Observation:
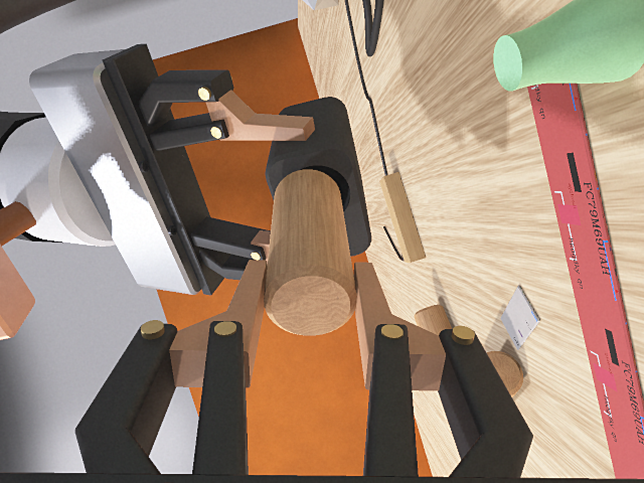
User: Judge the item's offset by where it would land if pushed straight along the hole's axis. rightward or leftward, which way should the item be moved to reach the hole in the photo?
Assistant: rightward
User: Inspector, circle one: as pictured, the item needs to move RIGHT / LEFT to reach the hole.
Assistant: Right
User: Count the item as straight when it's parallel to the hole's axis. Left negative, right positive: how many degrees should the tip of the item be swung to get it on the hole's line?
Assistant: 2°
